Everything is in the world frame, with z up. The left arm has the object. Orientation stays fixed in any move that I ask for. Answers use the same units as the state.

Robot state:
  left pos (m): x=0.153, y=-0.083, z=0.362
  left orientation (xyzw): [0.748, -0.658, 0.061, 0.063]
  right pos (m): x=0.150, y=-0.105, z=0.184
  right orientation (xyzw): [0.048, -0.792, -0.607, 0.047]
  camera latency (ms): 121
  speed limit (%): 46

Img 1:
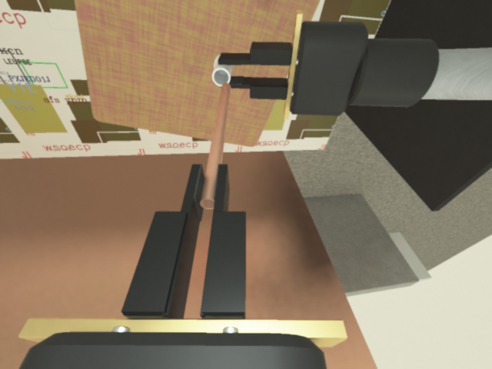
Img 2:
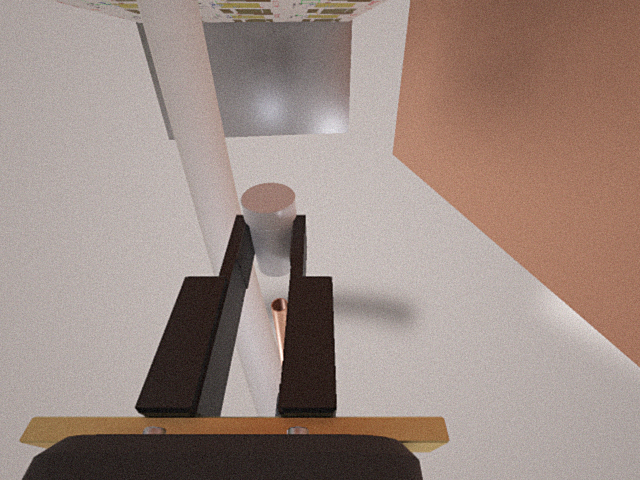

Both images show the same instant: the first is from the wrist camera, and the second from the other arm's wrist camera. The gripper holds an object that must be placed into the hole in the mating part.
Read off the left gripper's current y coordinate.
-0.083
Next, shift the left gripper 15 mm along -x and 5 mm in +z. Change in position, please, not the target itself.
x=-0.015, y=0.000, z=0.005
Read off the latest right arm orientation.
[0.048, -0.792, -0.607, 0.047]
